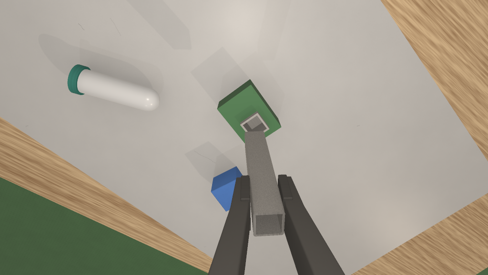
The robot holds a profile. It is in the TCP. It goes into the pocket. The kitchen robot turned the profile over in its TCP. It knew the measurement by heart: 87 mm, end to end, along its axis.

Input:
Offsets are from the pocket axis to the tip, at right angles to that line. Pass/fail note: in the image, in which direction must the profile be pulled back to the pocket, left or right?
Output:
Right
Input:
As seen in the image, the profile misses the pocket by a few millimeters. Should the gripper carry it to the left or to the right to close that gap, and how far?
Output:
To the right, 1.7 mm
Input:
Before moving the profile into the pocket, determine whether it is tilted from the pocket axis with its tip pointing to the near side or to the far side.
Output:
near side
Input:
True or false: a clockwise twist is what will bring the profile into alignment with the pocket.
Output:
False
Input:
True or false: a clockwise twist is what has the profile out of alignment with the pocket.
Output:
True
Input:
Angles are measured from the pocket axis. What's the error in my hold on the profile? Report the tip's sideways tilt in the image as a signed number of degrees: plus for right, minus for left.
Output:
-1.6°
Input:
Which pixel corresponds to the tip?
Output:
[254, 140]
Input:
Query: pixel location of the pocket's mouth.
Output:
[254, 126]
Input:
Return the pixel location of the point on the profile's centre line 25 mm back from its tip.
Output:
[257, 156]
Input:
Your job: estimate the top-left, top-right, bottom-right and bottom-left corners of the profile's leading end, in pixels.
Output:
[244, 131], [264, 131], [263, 148], [245, 148]
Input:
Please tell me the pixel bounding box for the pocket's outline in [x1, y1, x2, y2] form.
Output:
[242, 115, 266, 137]
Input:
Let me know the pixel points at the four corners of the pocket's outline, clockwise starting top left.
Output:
[242, 125], [257, 115], [266, 128], [252, 137]
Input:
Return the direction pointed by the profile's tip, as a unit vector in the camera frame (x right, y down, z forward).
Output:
[-0.05, -0.46, 0.89]
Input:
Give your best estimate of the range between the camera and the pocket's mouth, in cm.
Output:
22.7 cm
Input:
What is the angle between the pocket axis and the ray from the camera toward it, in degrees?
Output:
22.3
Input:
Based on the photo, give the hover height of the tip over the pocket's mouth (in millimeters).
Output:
28.5
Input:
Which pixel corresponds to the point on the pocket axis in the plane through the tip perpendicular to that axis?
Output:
[256, 140]
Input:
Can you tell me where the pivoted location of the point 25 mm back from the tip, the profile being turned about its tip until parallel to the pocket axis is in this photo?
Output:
[256, 155]
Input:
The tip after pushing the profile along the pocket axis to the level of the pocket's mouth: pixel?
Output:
[252, 126]
